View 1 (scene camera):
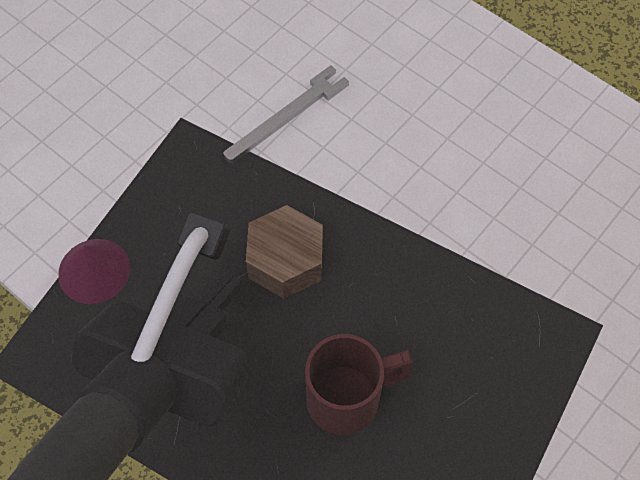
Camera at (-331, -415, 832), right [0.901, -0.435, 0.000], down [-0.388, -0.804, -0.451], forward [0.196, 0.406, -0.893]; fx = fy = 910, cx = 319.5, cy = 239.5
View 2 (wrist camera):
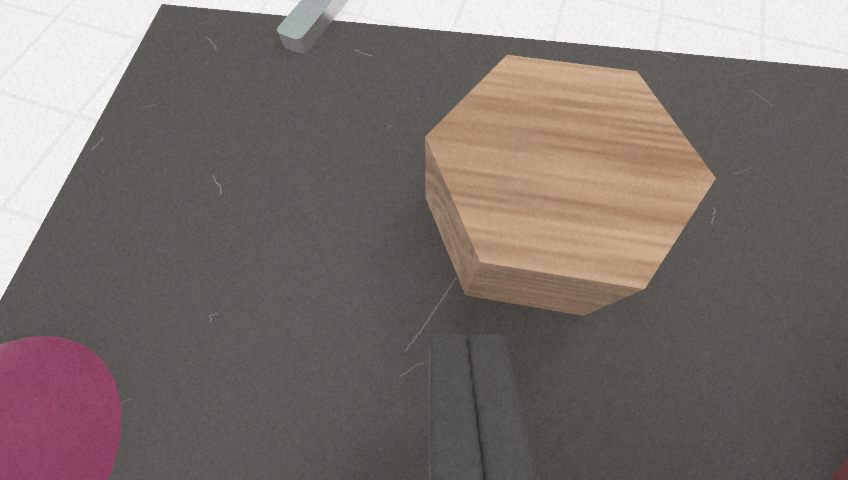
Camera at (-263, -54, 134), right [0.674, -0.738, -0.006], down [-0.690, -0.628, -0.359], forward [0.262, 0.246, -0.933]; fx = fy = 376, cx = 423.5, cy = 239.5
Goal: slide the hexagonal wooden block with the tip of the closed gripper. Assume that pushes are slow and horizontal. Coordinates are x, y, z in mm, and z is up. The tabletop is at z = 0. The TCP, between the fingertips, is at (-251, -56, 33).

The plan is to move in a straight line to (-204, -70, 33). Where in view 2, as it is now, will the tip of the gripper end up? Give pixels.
(609, 257)

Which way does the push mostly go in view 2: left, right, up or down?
right

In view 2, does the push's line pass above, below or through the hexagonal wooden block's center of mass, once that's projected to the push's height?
Below it

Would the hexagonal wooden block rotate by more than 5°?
Yes.

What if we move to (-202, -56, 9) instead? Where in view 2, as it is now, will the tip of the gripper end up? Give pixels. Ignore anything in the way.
(547, 250)

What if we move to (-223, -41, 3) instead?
(475, 270)

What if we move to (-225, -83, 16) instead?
(581, 352)

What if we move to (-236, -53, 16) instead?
(481, 311)

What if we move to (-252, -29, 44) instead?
(381, 275)

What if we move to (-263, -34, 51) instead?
(358, 318)

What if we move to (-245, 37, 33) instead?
(255, 134)
